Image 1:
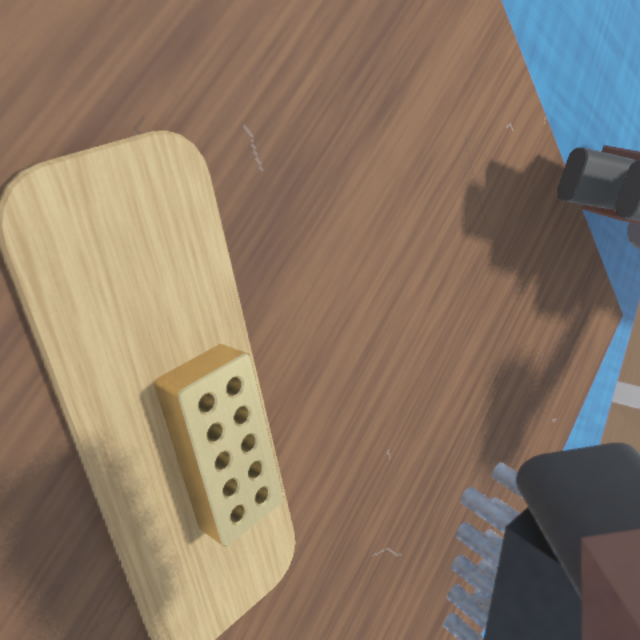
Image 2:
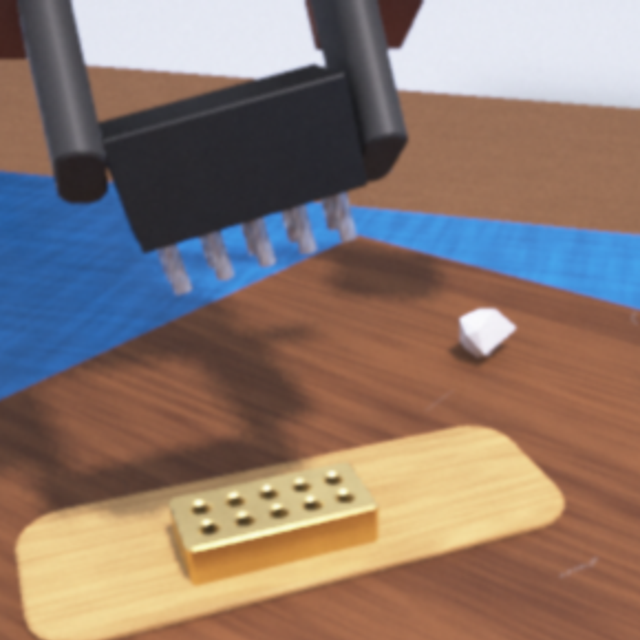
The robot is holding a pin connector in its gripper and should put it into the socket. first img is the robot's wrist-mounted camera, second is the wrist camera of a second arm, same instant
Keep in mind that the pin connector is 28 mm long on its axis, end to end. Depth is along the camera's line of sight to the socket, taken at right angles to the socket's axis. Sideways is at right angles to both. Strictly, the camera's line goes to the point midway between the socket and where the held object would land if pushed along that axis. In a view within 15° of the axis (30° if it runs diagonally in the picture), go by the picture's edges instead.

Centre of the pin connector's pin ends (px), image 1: (471, 549)
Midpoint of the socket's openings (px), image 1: (237, 452)
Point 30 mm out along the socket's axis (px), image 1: (327, 502)
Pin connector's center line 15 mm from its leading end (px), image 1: (550, 608)
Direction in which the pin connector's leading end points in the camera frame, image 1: [-0.63, -0.37, 0.68]
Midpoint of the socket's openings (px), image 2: (273, 502)
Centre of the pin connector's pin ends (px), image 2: (262, 257)
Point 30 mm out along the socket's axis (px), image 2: (263, 386)
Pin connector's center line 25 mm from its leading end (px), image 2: (220, 115)
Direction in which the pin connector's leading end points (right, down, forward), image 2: [0.18, 0.78, 0.60]
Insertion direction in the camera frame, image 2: [-0.03, 0.79, 0.61]
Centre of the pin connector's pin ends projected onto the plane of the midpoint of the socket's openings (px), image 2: (282, 515)
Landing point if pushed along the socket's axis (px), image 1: (254, 439)
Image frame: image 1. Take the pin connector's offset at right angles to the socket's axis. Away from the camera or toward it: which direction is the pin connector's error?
Away from the camera.
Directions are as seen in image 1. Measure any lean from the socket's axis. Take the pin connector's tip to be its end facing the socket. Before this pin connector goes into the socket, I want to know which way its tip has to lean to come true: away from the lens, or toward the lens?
Away from the lens
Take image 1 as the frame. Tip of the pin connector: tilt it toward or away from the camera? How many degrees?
Away, 6°
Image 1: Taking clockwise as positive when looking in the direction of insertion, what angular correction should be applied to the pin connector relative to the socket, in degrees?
-2°
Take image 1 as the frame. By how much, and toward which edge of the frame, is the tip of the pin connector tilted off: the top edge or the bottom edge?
10° toward the top edge
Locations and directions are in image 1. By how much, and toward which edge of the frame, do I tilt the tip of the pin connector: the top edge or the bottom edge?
10° toward the bottom edge
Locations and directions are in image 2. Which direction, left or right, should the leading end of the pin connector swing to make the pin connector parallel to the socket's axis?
Left
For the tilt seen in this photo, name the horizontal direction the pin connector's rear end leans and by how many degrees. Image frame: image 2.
Left, 12°
